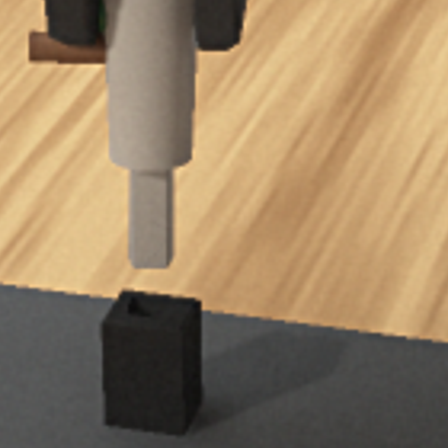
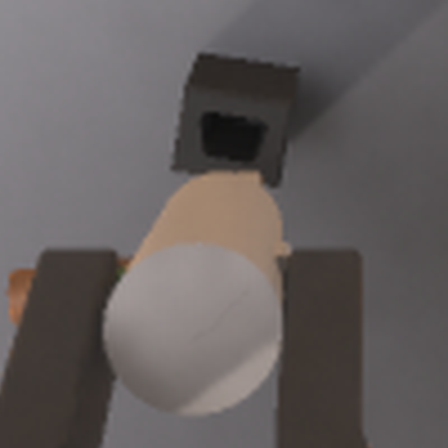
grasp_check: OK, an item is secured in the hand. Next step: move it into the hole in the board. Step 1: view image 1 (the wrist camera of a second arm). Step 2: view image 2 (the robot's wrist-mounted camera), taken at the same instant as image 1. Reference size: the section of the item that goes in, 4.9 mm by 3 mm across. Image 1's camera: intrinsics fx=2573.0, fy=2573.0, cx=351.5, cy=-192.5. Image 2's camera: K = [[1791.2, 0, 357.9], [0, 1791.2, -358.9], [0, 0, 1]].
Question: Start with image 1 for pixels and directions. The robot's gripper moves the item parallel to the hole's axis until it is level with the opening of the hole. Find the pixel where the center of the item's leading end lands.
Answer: [152, 320]
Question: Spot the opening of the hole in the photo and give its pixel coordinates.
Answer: [151, 308]
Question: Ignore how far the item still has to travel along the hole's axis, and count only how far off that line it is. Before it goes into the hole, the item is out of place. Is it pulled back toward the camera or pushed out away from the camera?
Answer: Pulled back
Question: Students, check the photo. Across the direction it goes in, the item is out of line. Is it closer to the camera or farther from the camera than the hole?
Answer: Closer
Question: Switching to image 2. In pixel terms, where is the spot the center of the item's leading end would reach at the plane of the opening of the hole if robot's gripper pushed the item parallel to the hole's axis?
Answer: [237, 168]
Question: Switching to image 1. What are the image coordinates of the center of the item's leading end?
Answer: [150, 262]
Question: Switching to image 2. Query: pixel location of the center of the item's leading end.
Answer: [231, 193]
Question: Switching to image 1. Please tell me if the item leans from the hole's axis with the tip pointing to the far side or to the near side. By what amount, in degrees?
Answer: near side, 4°
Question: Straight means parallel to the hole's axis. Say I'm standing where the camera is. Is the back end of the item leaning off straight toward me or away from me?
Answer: Away
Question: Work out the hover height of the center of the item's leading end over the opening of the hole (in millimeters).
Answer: 7.0 mm
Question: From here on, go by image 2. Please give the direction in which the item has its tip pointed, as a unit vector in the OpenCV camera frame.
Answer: [-0.01, 0.09, 1.00]
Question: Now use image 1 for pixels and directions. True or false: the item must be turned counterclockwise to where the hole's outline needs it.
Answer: False
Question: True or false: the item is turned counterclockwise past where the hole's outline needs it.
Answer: True
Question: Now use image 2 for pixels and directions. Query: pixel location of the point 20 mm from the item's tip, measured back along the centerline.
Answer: [212, 260]
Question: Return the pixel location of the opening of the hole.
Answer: [232, 137]
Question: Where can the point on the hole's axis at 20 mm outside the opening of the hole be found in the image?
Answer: [211, 212]
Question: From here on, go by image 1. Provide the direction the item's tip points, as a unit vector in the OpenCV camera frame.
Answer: [-0.02, 0.96, 0.27]
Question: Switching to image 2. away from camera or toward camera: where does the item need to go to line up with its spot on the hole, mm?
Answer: toward camera, 2.2 mm
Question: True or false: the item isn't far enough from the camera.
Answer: False
